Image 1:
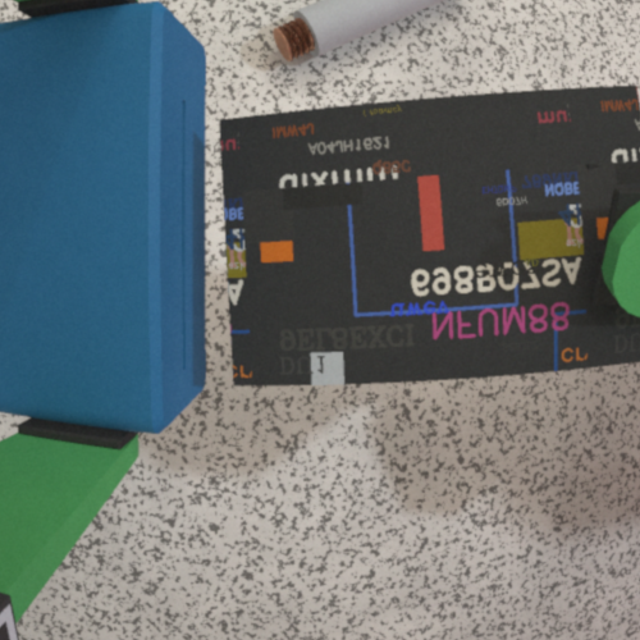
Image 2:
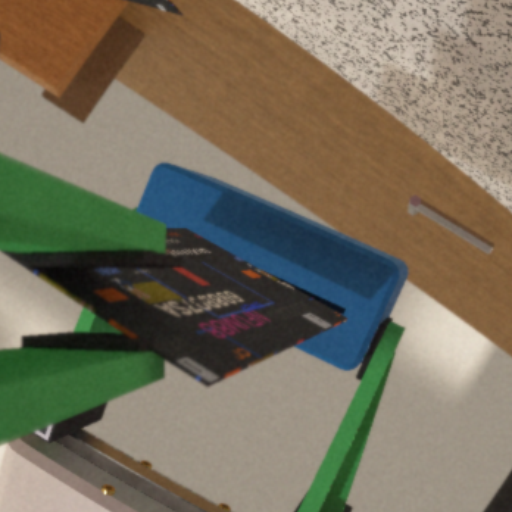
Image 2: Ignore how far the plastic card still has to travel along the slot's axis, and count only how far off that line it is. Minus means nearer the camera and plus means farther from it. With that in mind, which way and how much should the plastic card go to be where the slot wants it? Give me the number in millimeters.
+4 mm
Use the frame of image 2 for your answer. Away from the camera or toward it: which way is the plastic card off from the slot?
toward
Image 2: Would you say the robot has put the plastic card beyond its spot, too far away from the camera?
No
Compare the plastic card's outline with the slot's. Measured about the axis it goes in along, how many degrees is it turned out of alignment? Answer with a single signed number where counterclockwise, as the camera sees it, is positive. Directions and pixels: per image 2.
-3 degrees
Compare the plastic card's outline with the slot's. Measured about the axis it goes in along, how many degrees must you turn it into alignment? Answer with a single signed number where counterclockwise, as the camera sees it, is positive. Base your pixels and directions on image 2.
+3 degrees
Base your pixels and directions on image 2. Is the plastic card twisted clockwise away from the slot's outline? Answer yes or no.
Yes
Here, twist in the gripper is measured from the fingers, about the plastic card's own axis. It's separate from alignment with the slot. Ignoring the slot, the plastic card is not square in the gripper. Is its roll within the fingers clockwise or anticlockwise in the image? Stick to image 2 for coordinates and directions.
Clockwise
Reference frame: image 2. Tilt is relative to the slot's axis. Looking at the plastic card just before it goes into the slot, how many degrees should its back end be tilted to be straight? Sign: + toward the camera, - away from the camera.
+5°
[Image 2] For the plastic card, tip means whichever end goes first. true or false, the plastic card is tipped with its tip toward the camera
true
